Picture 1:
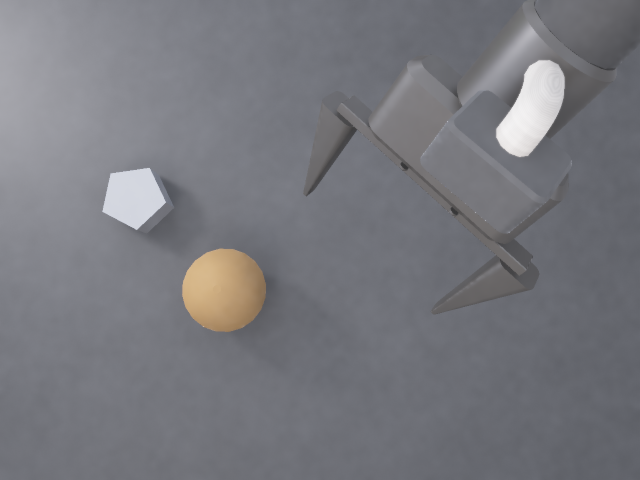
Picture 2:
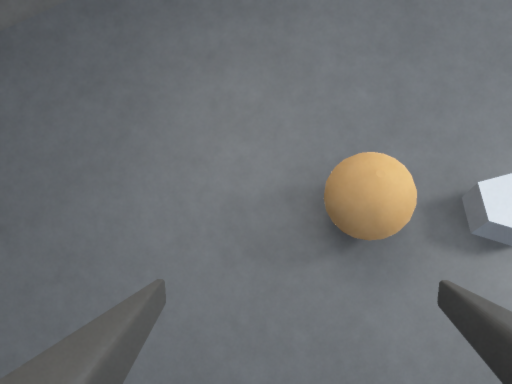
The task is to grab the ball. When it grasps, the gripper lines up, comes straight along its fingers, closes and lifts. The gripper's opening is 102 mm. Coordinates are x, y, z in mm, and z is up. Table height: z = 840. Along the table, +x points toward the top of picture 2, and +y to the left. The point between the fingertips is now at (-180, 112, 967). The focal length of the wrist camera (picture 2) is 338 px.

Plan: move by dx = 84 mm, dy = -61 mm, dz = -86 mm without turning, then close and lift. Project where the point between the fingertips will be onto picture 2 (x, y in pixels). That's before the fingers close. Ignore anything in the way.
(370, 194)

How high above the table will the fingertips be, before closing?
42 mm

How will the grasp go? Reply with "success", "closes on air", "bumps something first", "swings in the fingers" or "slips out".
success
